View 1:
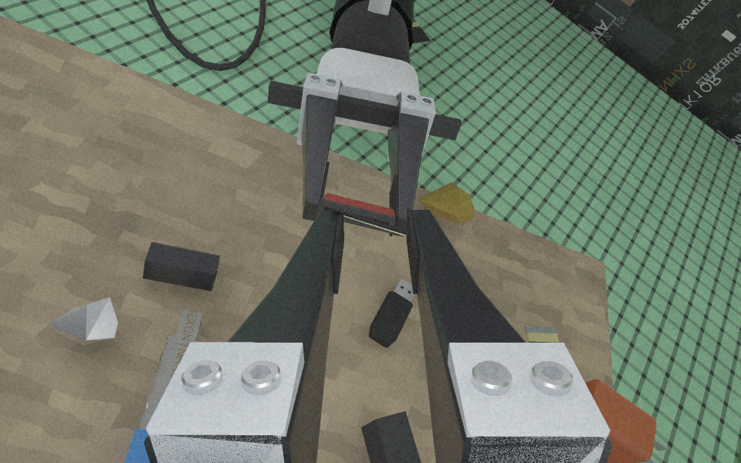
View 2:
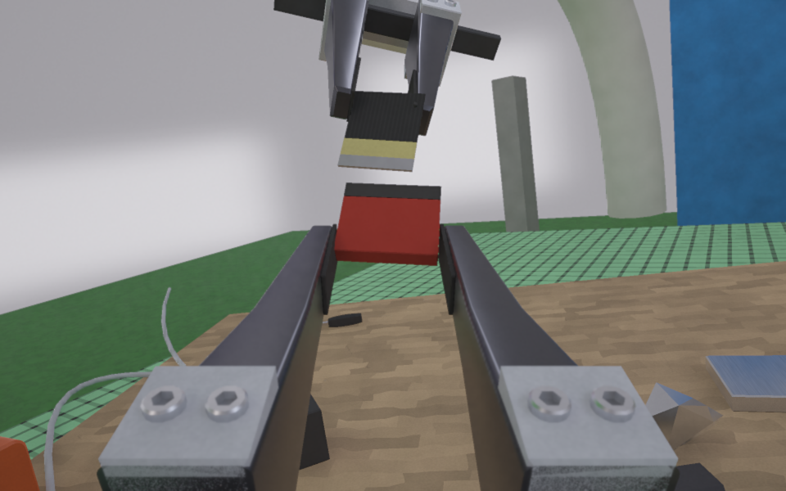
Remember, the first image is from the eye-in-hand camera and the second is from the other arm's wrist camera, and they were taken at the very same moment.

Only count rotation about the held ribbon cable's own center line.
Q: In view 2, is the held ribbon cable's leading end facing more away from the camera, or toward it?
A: toward
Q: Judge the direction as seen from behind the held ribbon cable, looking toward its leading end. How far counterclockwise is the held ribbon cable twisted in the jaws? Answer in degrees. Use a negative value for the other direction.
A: -18
